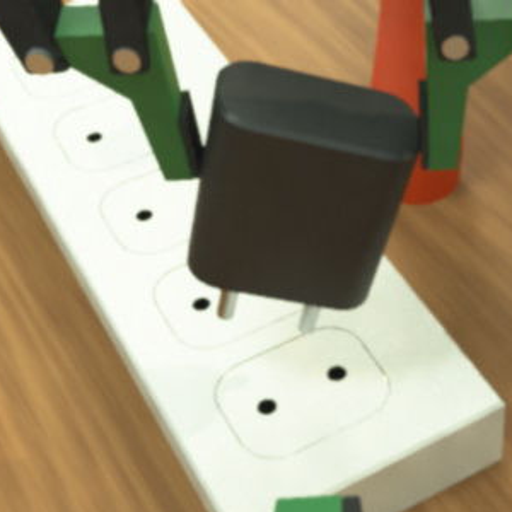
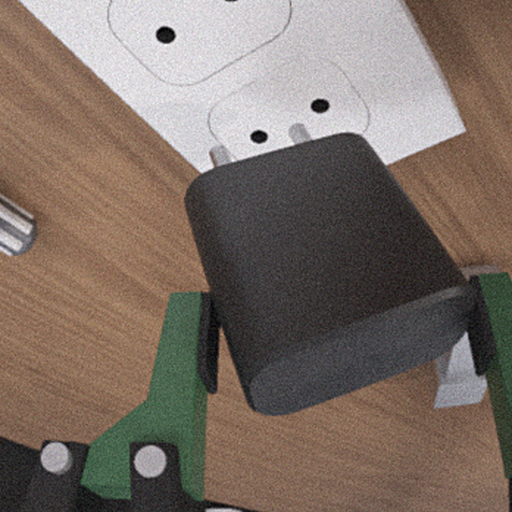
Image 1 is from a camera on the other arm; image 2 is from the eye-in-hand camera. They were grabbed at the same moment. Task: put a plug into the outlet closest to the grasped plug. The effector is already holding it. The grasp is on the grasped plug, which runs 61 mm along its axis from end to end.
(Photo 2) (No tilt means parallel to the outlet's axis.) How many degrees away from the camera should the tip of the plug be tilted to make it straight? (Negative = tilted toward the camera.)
-5°
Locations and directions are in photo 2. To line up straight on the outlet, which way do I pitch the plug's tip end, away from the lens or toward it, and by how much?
Toward the lens, 5°
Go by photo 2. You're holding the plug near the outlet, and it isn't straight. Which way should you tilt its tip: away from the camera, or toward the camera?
toward
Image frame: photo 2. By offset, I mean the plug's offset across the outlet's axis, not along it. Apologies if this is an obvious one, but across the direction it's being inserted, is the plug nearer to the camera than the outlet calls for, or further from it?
nearer
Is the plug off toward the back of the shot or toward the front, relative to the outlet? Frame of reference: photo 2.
Toward the front
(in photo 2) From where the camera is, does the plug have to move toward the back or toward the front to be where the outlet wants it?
back
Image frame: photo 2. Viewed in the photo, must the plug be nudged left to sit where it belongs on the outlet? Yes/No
No
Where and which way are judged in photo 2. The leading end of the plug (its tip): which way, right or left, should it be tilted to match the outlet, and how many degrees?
Right, 18°
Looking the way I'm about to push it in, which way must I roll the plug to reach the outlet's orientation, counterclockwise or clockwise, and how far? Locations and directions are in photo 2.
Counterclockwise, 29°.
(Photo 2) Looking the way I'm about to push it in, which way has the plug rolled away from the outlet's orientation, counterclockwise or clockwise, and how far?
Clockwise, 29°.
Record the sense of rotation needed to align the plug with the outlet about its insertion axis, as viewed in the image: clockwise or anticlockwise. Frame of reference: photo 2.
anticlockwise
